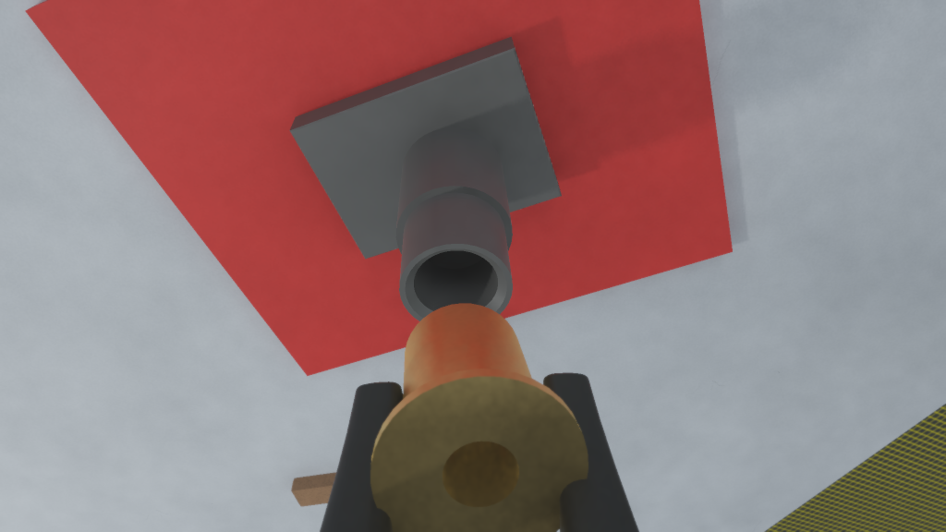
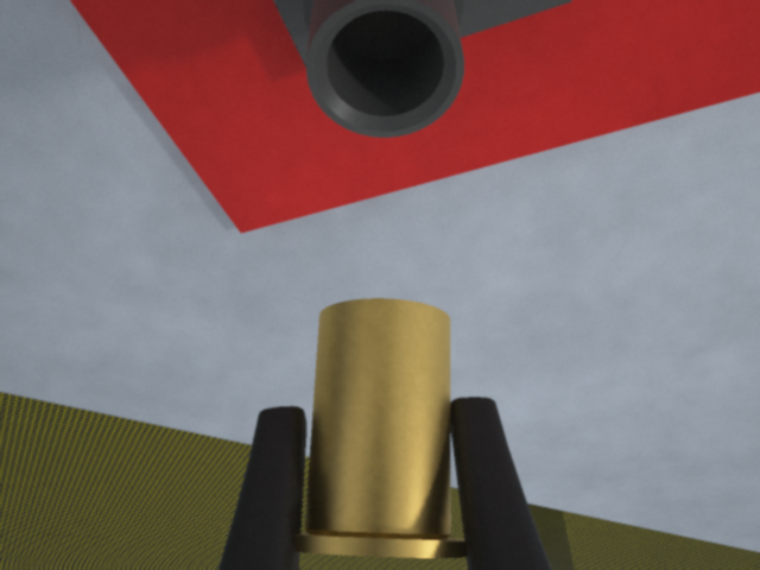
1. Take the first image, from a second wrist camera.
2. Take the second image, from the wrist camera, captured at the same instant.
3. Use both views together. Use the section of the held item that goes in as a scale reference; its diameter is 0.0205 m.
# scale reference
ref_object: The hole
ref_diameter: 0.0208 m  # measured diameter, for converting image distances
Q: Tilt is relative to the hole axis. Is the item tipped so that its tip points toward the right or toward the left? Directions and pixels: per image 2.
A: Its tip points toward the right.
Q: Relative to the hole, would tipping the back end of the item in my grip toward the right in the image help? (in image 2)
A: Yes
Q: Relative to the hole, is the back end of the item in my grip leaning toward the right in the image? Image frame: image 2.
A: No
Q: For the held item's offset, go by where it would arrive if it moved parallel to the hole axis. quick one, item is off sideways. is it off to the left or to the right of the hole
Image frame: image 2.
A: to the left
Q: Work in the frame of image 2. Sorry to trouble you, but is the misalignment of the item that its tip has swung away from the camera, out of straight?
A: No
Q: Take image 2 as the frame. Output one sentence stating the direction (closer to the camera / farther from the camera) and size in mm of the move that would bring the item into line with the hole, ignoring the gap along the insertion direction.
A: Move it 18.0 mm closer to the camera.
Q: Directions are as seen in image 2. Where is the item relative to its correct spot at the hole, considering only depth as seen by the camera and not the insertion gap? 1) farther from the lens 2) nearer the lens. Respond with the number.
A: 1
